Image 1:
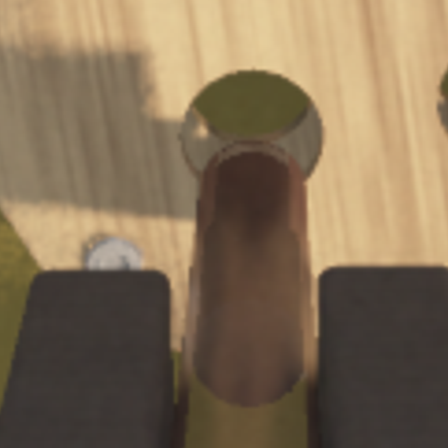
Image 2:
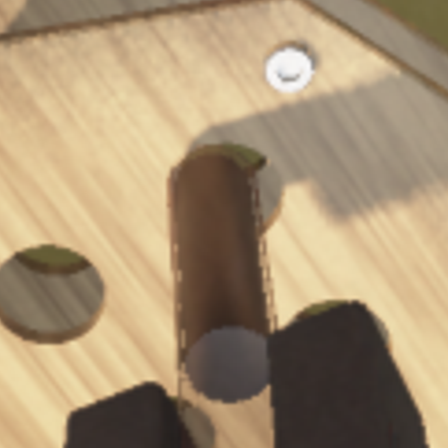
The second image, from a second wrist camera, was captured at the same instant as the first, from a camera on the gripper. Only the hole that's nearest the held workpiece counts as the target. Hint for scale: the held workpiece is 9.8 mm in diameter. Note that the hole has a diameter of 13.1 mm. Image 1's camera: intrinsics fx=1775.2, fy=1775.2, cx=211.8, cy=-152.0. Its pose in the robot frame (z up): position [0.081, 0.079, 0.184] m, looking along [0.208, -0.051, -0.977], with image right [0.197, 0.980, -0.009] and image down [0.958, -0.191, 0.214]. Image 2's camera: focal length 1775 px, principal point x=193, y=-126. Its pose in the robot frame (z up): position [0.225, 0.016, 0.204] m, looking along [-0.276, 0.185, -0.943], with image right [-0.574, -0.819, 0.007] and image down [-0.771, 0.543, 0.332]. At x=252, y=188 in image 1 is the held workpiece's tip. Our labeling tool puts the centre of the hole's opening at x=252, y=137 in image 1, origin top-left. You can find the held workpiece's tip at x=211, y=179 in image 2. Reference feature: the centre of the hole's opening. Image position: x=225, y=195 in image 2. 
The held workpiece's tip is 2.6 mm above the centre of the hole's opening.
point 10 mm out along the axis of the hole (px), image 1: x=253, y=181
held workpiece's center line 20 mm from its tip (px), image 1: x=250, y=280
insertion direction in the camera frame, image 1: [0.01, -0.21, 0.98]
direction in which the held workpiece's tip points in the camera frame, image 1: [0.03, -0.17, 0.98]
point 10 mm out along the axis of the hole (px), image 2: x=227, y=243
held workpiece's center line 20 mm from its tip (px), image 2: x=222, y=285
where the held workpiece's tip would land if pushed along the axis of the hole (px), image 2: x=210, y=168
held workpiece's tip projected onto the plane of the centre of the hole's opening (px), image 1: x=252, y=176

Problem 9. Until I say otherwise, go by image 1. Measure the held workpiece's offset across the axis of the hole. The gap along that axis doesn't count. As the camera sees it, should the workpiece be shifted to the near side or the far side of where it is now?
the near side

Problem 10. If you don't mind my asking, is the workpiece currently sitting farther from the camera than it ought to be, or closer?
farther

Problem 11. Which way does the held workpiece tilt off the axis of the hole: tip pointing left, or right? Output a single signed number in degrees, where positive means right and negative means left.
+1

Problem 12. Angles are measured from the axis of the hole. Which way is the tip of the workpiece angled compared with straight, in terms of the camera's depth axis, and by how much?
Away from the camera, 2°

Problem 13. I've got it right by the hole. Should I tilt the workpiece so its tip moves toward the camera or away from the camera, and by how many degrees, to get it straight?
Tip toward the camera, 2°
